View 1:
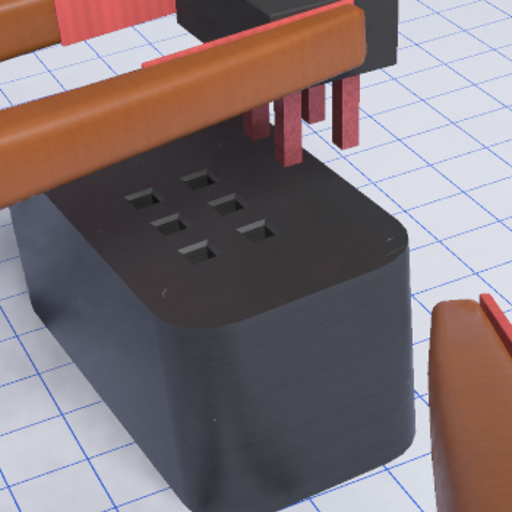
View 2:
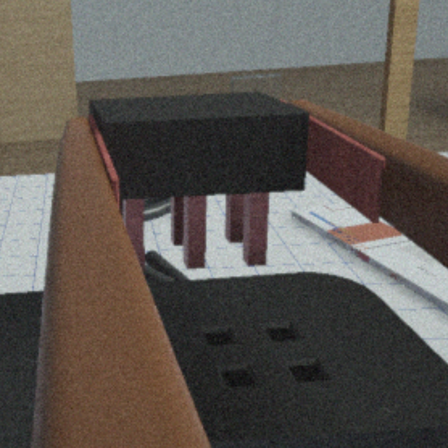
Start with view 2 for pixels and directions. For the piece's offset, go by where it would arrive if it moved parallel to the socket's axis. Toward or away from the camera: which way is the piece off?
Away from the camera
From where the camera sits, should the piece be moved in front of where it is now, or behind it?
in front
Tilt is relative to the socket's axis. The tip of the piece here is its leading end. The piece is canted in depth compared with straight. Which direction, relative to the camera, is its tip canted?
Toward the camera
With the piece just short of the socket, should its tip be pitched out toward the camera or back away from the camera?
Back away from the camera
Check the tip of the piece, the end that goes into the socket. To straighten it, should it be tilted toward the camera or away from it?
Away from it
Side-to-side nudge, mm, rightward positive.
7.6 mm
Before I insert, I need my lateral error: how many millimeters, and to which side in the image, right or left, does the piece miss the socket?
7.6 mm, left
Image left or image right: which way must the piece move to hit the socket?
Image right
